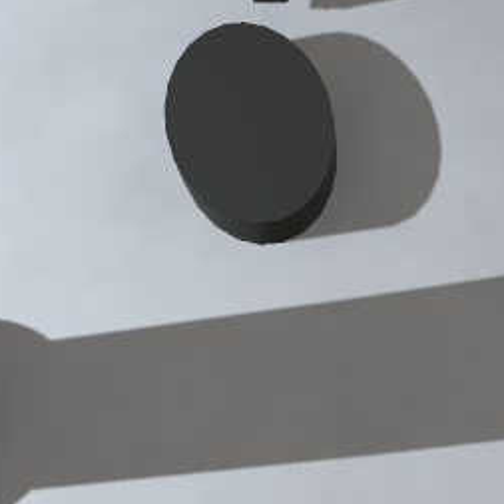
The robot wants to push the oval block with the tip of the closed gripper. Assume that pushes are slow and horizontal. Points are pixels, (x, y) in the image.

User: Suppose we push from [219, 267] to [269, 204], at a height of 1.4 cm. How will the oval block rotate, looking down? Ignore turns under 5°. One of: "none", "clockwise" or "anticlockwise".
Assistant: anticlockwise
